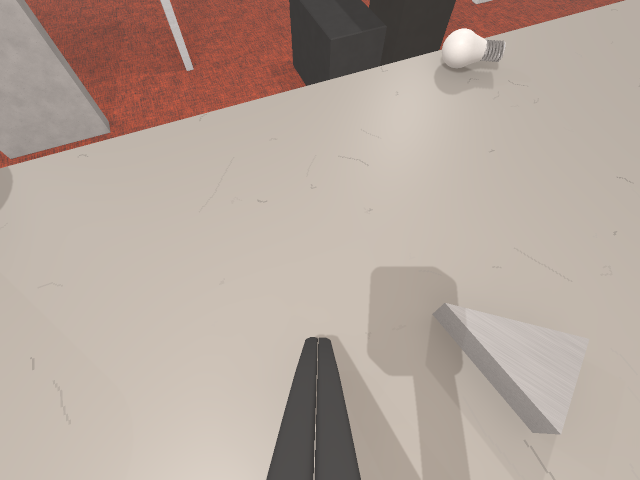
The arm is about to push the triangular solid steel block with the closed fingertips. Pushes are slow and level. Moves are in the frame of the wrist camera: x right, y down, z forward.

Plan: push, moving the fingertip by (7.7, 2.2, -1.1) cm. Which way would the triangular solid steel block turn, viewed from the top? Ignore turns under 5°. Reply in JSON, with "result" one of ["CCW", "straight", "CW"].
{"result": "CCW"}

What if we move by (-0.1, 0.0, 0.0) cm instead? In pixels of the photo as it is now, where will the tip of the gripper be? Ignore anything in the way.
(314, 343)

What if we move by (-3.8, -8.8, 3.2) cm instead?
(236, 130)

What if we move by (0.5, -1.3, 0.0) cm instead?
(332, 306)
